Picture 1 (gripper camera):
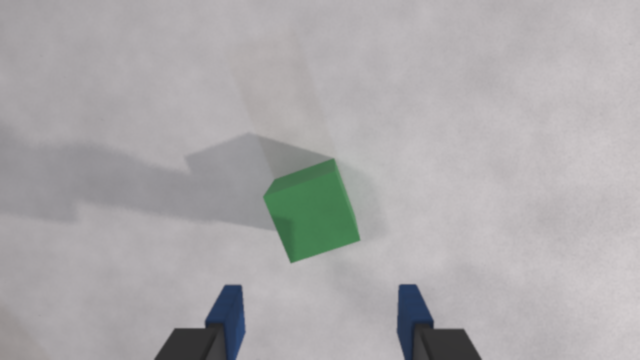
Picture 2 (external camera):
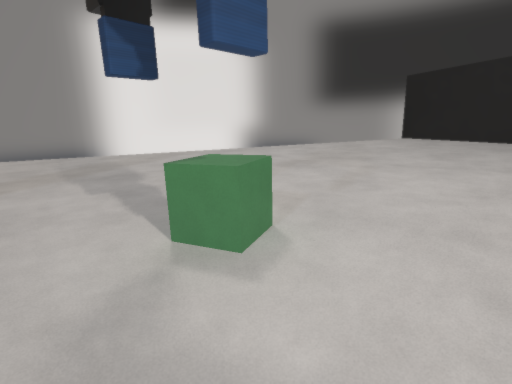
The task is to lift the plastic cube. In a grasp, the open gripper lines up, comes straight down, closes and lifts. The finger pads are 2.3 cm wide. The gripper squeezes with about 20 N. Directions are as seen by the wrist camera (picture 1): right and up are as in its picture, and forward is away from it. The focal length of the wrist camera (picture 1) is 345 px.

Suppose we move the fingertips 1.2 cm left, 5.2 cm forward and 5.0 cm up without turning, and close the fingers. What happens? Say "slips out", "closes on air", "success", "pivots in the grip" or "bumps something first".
success

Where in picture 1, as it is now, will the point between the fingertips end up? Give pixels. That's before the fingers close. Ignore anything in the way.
[301, 195]

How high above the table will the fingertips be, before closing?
2.5 cm

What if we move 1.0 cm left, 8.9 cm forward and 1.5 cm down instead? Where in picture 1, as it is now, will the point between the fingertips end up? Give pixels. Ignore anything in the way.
[307, 283]

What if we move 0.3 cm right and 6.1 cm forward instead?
[325, 273]

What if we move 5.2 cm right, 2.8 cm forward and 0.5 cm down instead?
[415, 299]
